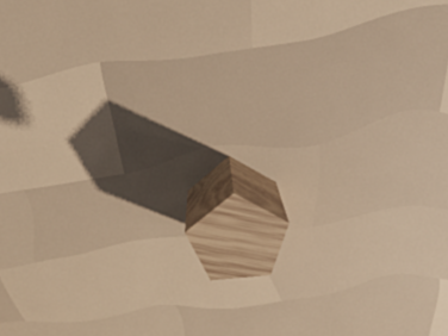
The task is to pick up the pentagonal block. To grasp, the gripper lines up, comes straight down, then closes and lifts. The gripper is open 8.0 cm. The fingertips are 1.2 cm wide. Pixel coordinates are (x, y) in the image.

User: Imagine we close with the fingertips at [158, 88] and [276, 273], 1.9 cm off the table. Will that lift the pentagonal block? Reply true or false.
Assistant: true
